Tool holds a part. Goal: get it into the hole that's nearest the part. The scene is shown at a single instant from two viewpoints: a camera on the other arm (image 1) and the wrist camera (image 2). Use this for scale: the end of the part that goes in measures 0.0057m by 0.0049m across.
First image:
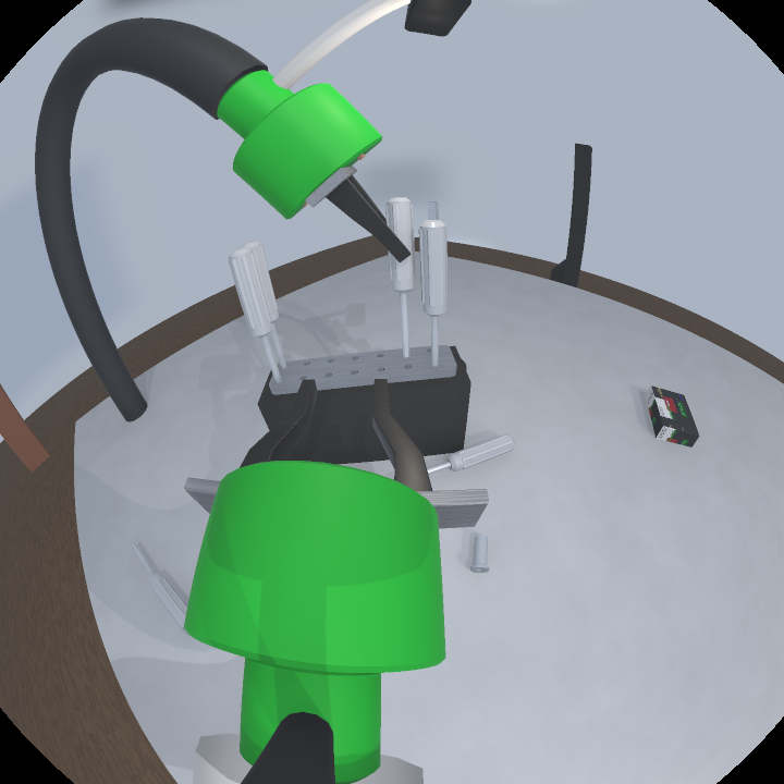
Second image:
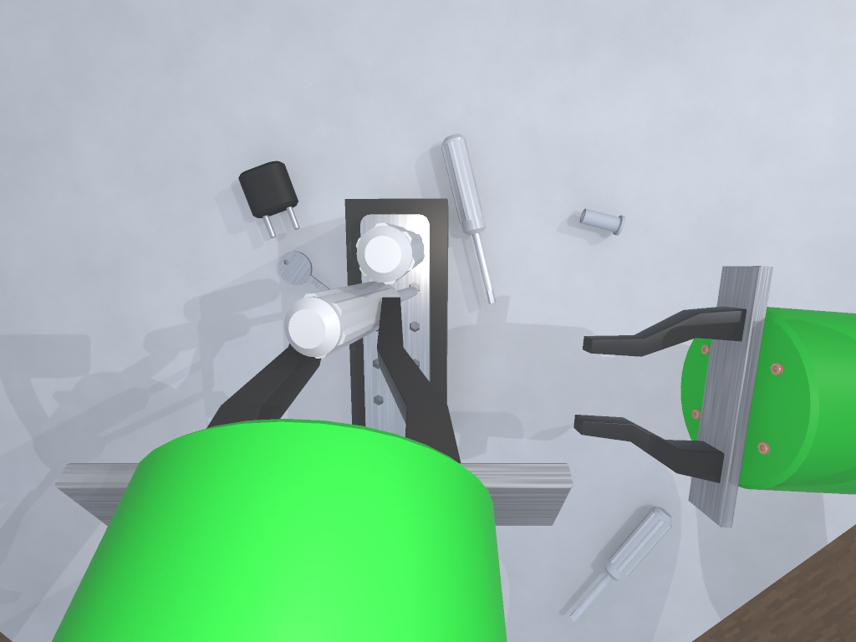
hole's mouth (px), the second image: (414, 287)
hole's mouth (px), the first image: (408, 366)
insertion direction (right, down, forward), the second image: [0.05, -0.18, 0.98]
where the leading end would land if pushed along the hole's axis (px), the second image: (414, 289)
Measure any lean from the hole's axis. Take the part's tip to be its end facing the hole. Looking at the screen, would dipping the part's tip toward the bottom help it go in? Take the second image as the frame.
No
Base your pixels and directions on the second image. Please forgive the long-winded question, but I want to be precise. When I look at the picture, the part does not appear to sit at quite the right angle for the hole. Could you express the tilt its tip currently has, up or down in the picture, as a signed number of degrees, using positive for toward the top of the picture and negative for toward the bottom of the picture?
-2°
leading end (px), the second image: (413, 291)
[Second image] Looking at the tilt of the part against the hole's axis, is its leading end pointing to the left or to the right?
right
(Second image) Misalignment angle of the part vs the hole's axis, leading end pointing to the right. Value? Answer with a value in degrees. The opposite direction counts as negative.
9
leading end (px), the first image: (406, 356)
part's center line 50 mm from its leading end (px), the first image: (403, 294)
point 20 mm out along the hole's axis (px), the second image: (411, 291)
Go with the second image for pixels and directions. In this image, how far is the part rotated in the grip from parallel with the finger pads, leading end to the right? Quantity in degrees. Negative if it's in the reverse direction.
12
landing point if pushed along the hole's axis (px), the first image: (407, 367)
